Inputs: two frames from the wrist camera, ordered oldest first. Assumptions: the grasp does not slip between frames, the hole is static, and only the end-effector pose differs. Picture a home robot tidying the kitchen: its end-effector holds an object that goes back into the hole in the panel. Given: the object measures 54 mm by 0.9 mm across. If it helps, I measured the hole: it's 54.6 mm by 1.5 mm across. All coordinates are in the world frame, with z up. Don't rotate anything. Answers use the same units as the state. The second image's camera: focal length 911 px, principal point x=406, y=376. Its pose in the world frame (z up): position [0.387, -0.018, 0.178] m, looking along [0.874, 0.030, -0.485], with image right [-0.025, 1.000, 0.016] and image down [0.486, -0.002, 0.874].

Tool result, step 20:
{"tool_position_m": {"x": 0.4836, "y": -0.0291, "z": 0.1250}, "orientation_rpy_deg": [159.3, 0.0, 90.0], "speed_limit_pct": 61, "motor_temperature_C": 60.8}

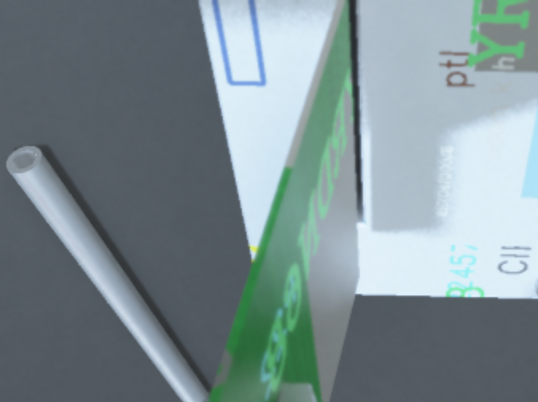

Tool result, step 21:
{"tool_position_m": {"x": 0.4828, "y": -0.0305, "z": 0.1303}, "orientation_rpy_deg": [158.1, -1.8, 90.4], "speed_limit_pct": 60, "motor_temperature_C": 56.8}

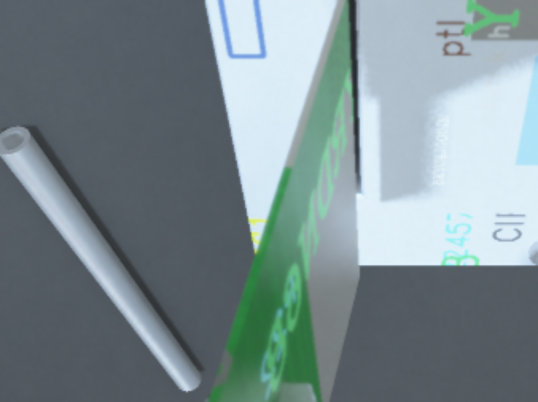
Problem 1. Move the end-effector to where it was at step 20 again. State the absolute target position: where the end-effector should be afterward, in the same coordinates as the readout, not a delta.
{"x": 0.4836, "y": -0.0291, "z": 0.1250}
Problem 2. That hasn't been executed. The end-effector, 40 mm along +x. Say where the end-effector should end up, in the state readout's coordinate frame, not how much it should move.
{"x": 0.5228, "y": -0.0305, "z": 0.1303}
